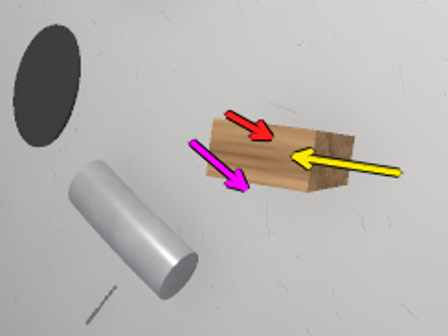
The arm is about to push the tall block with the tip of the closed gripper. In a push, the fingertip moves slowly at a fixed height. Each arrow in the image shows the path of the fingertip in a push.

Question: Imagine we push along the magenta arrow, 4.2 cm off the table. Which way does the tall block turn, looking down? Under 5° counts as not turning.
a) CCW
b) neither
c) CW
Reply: a
